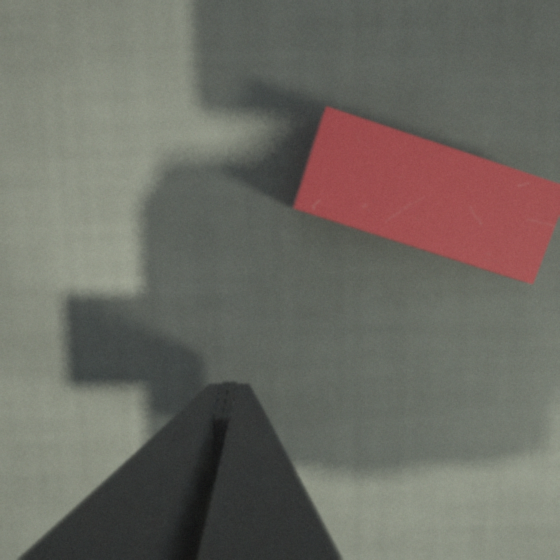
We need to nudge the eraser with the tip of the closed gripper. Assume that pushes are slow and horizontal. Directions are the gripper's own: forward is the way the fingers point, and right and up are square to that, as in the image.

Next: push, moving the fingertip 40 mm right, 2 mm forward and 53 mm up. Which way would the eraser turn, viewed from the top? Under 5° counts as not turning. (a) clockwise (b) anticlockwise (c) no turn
a

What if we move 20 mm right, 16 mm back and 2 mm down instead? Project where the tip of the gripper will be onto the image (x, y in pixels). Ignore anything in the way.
(319, 450)

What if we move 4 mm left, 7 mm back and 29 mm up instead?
(207, 301)
